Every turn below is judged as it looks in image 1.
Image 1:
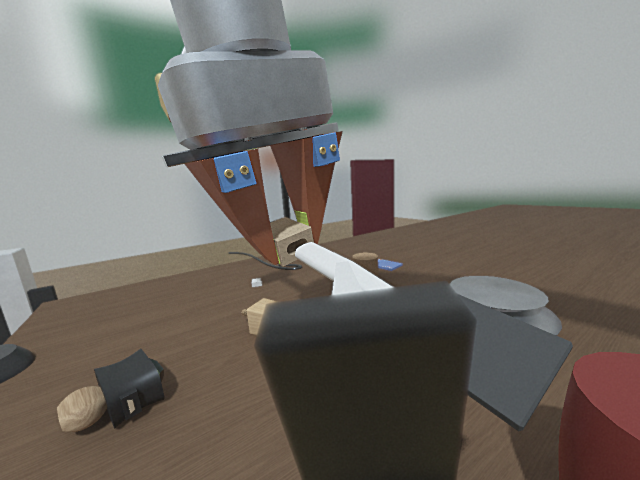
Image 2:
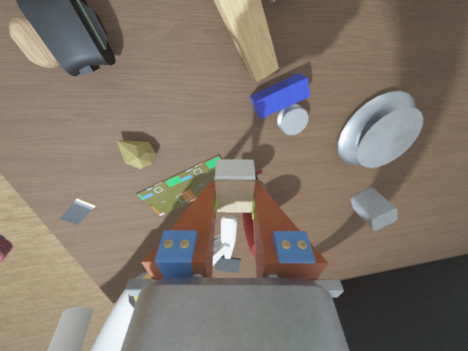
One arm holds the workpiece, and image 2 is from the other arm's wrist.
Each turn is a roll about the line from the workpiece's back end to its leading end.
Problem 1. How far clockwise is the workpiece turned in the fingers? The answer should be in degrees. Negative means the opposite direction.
-7
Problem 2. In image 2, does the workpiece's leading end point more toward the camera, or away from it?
Toward
